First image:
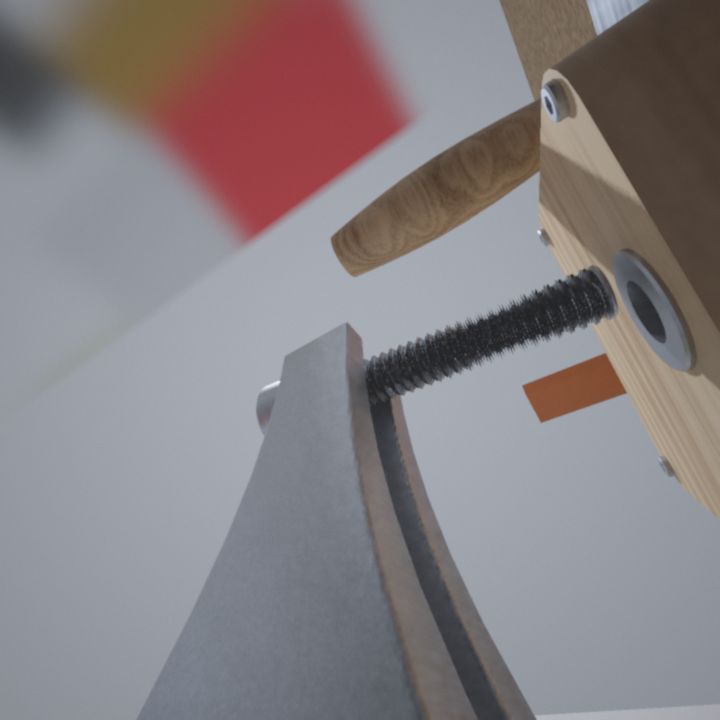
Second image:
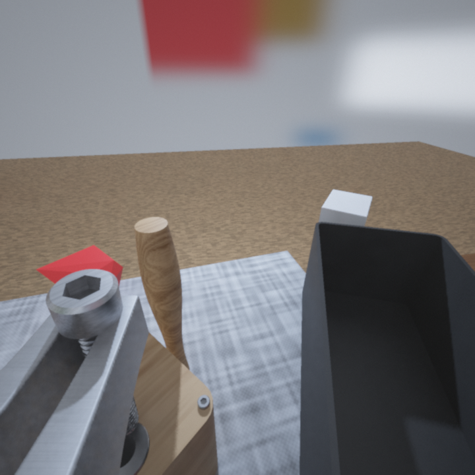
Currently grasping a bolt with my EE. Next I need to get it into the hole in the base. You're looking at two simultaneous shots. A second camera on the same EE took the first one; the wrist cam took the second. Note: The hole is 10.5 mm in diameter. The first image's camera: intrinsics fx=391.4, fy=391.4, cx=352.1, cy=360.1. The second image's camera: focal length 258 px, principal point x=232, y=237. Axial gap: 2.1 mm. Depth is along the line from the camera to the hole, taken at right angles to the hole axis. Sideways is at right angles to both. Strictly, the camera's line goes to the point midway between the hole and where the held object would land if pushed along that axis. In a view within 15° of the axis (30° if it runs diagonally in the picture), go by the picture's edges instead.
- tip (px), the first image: x=604, y=290
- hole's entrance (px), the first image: x=645, y=311
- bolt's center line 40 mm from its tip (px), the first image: x=390, y=374
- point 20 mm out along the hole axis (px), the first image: x=513, y=366
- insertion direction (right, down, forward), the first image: [0.83, -0.41, -0.38]
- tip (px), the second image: x=125, y=422
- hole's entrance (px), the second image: x=120, y=450
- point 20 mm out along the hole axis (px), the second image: x=105, y=425
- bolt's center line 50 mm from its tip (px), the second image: x=98, y=338
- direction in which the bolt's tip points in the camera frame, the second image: [-0.07, 0.85, 0.53]
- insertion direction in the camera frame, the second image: [0.00, 0.84, 0.54]
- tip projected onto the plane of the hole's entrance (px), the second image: x=126, y=424
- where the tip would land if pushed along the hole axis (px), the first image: x=618, y=284
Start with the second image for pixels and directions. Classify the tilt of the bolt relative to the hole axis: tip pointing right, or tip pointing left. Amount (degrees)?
left, 3 degrees
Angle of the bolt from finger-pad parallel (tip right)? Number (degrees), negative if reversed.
-4
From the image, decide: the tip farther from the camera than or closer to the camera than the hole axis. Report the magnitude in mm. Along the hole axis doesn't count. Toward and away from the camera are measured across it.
farther, 6.2 mm
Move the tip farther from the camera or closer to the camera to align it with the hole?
closer
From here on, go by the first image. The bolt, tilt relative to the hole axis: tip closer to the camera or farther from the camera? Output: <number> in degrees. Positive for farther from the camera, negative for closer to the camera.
2
